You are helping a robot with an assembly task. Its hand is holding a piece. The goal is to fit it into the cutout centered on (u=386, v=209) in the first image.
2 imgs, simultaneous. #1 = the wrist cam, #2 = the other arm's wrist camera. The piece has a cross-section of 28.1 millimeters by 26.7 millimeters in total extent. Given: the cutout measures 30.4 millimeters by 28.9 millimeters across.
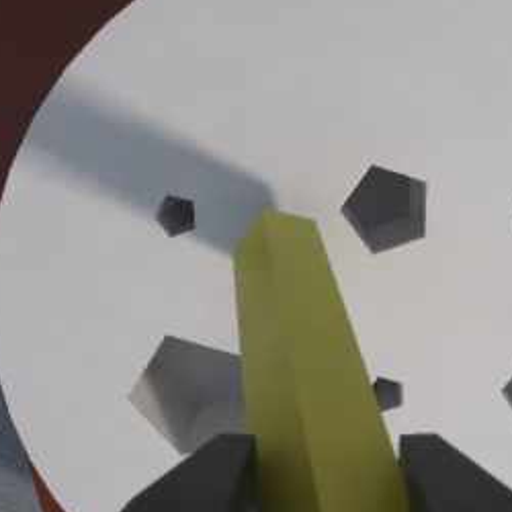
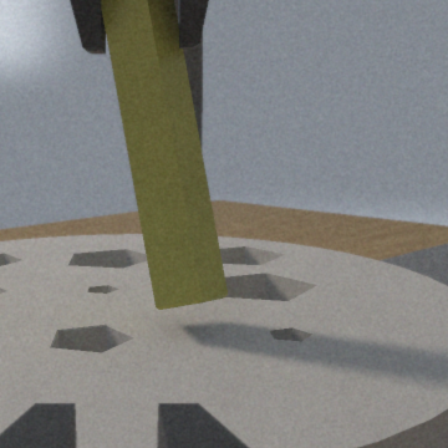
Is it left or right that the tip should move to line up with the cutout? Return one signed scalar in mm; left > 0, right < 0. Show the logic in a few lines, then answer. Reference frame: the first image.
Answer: Tip at (277, 244), cutout at (386, 209)
Gap along the axis ≈ 9.2 mm
Pushed straight in, it lands at (279, 238)
Its miss has a component of 107.1 px left
Scale that way ≈ 2.98 px/mm
Offset = 107.1 / 2.98 = 35.9 mm
So: -35.9

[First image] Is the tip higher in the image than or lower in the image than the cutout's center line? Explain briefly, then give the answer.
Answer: Tip at (277, 244), cutout at (386, 209)
Gap along the axis ≈ 9.2 mm
Pushed straight in, it lands at (279, 238)
Its miss has a component of 29.3 px toward the bottom of the picture
Scale that way ≈ 2.92 px/mm
Offset = 29.3 / 2.92 = 10.0 mm
So: Lower

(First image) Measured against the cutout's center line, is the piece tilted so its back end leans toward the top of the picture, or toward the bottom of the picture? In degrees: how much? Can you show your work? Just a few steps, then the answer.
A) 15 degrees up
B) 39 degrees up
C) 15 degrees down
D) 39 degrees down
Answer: Tip at (277, 244)
50 mm back along its center line: (296, 334)
If it were straight, that would be at (262, 289)
The difference has a component of 48.5 px toward the bottom of the picture
At about 3.77 px/mm, that's 48.5 / 3.77 = 12.9 mm
Its back end leans asin(12.9 / 50) = 15° that way, so its tip points toward the top of the picture
So: C

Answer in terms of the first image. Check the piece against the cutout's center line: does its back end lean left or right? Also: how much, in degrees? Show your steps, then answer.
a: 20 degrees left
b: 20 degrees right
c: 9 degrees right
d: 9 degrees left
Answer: Tip at (277, 244)
50 mm back along its center line: (296, 334)
If it were straight, that would be at (262, 289)
The difference has a component of 32.6 px right
At about 3.97 px/mm, that's 32.6 / 3.97 = 8.2 mm
Its back end leans asin(8.2 / 50) = 9° that way, so its tip points left
So: c
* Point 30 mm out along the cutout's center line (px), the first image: (396, 226)
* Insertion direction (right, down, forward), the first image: [0.00, -0.35, 0.94]
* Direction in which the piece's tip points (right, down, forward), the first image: [-0.16, -0.57, 0.80]
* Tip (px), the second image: (188, 304)
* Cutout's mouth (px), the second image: (90, 337)
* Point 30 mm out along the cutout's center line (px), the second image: (87, 256)
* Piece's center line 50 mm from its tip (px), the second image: (164, 171)
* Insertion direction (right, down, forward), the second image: [0.03, 0.97, 0.25]
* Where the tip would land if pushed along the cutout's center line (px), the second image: (188, 328)
